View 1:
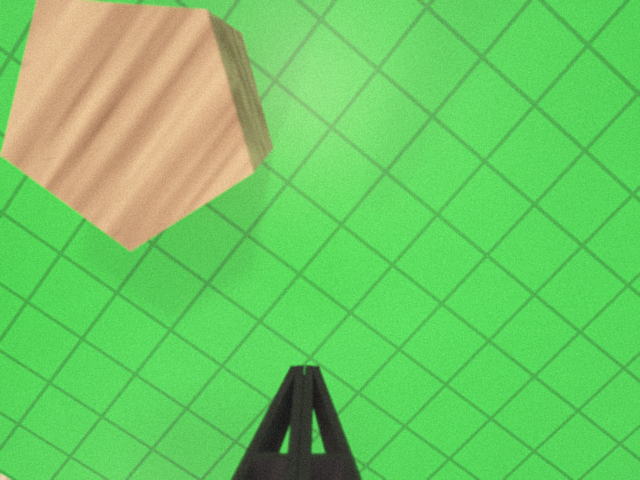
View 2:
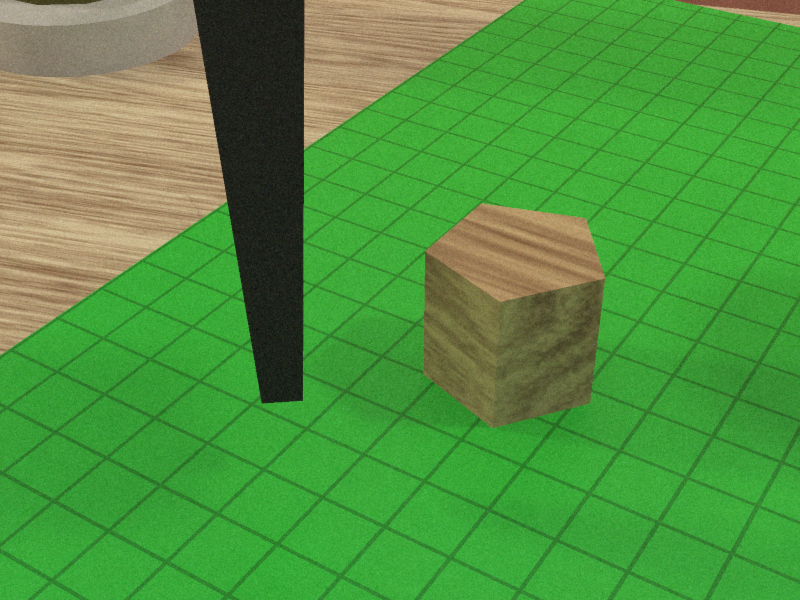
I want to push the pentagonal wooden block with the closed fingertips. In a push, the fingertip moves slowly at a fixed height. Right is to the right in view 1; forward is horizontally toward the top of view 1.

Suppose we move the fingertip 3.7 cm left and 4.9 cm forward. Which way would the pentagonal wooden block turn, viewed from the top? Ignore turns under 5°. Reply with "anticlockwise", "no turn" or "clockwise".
clockwise
